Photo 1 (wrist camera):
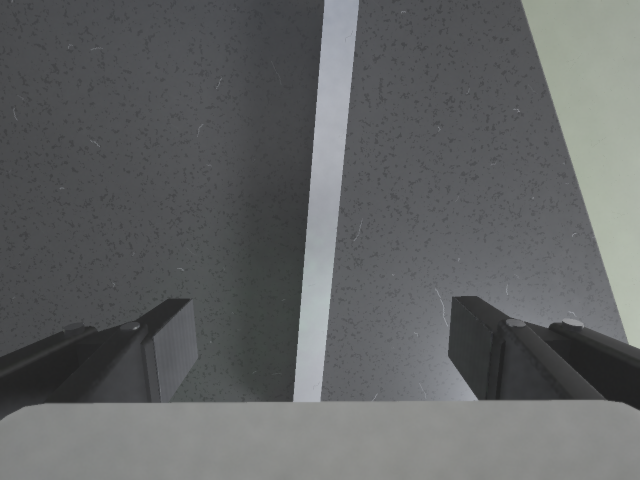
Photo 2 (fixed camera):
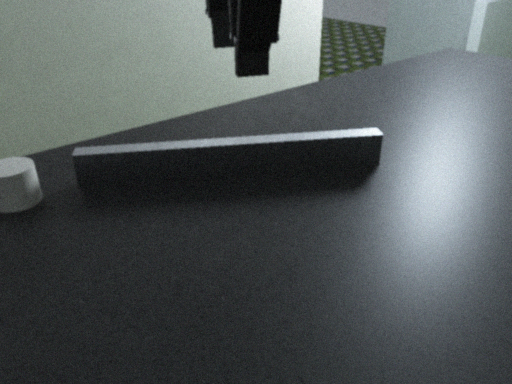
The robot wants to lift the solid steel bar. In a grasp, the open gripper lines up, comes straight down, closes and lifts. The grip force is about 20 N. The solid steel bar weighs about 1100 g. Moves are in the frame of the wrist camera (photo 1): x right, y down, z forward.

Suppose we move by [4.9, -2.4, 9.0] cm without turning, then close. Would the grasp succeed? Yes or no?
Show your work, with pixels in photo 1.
Open fingertips: [326, 251] and [471, 250]
Their height above the table: 0.9 cm
Way in: a finger hits the solid steel bar at [326, 280].
Answer: No

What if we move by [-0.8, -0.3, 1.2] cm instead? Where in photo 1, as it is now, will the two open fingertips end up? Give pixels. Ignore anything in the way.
[186, 313] and [417, 311]

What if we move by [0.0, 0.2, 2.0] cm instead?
[213, 321] and [430, 319]

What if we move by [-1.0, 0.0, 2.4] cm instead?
[192, 313] and [403, 311]

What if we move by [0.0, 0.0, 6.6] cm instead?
[240, 296] and [403, 295]

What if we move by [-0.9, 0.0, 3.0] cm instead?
[200, 310] and [402, 309]

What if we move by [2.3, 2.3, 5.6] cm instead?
[278, 344] and [451, 342]
